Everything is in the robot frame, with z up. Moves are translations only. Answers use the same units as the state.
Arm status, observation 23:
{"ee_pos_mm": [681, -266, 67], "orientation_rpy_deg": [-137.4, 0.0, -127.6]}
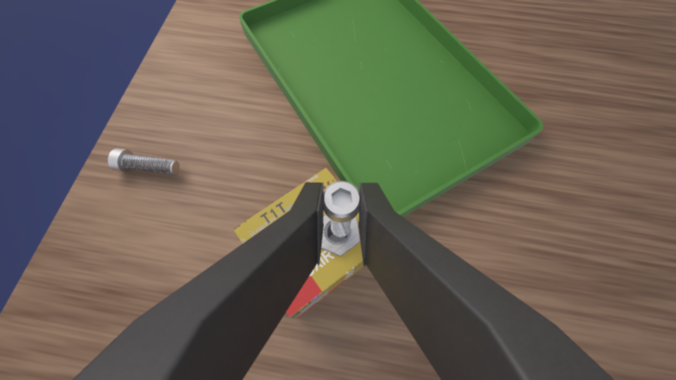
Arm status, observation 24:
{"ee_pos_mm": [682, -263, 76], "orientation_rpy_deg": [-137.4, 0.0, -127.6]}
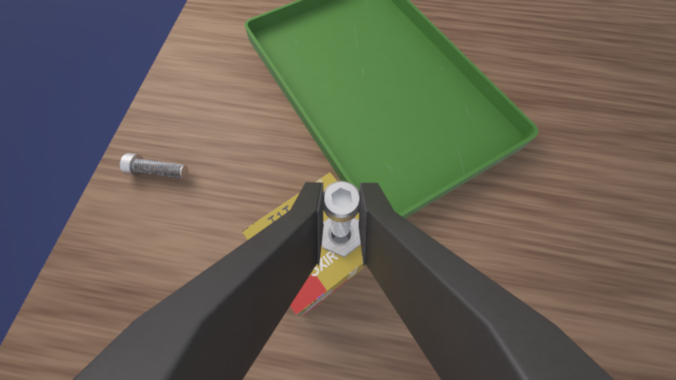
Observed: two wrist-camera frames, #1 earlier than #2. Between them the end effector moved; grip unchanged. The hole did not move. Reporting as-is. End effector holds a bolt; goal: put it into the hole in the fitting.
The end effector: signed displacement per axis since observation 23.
[1, 3, 9]
